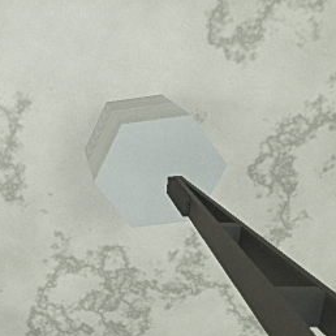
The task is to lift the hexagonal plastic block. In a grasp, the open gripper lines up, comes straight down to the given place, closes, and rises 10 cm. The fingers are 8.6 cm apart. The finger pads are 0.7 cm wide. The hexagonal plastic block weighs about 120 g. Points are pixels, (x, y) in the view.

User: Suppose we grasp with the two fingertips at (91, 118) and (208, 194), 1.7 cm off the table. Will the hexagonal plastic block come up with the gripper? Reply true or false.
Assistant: true
